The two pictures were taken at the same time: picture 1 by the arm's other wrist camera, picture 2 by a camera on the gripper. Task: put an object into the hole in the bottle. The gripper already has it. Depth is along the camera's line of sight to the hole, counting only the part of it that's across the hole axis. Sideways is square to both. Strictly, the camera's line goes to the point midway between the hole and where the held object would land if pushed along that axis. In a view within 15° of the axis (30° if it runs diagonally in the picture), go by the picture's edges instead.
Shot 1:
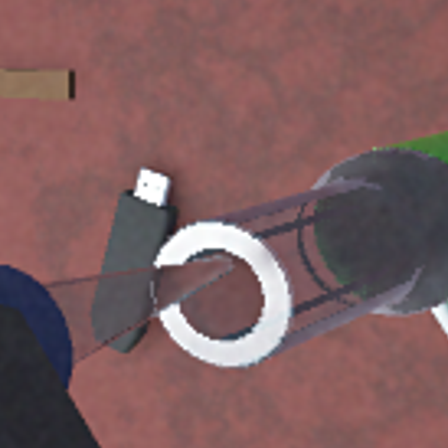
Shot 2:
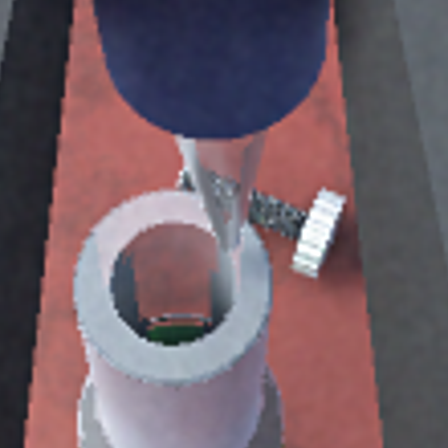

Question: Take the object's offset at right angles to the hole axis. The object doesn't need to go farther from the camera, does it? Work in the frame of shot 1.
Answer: Yes, it does.
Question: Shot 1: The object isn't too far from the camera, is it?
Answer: No, it isn't.
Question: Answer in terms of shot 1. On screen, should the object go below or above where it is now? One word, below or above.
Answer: below
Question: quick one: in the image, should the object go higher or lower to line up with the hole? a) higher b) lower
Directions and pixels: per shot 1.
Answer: b
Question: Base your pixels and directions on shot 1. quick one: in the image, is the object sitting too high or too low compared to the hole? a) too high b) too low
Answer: a
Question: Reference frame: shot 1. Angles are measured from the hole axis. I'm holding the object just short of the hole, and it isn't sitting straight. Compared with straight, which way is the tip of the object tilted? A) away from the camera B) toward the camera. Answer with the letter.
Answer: B
